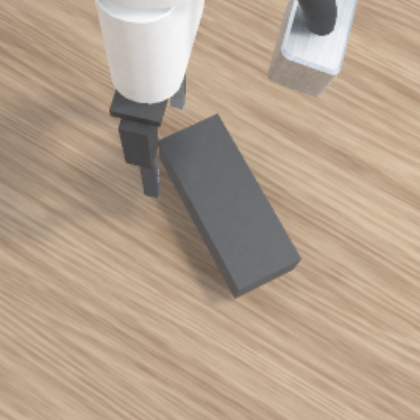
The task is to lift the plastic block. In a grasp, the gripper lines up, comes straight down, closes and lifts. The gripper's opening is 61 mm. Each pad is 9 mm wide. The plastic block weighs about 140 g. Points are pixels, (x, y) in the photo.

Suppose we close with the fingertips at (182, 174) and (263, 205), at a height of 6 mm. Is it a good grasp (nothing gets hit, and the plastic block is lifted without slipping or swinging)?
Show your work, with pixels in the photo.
Way in: a finger hits the plastic block at (178, 165).
Answer: No
